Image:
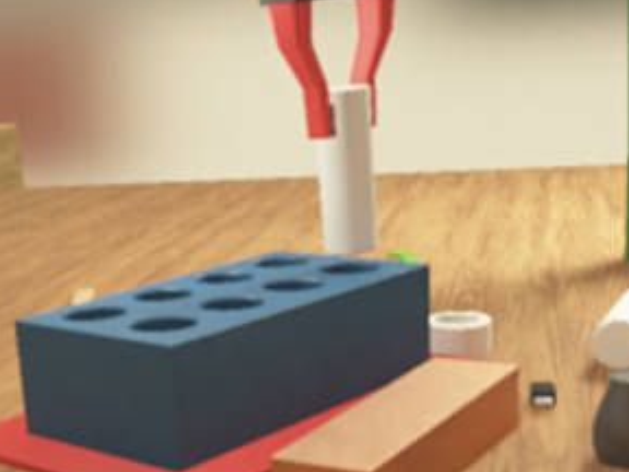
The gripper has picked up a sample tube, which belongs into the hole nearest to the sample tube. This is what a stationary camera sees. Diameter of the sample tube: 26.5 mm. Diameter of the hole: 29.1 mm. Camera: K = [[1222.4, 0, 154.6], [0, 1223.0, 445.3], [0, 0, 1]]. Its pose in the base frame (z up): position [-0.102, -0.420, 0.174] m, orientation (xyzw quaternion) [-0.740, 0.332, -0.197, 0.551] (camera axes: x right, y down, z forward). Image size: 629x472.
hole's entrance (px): (349, 268)
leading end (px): (351, 249)
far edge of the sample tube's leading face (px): (351, 245)
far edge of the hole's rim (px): (349, 262)
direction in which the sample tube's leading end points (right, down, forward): [0.12, 0.94, 0.33]
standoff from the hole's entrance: 7.8 mm
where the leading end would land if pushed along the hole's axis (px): (352, 265)

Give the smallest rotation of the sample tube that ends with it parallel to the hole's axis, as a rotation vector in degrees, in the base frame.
[1, 3, 0]

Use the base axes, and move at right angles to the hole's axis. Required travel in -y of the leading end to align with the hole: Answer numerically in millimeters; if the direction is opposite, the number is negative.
3.4

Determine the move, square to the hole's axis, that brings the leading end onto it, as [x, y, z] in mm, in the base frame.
[-7.0, -3.4, 0.0]

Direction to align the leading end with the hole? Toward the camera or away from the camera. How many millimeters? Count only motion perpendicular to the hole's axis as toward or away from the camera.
Can't tell exactly from this view: somewhere between 13.0 mm toward and 11.0 mm away. A closer look or another angle would help.

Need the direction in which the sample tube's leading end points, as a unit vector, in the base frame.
[0.04, -0.02, -1.00]
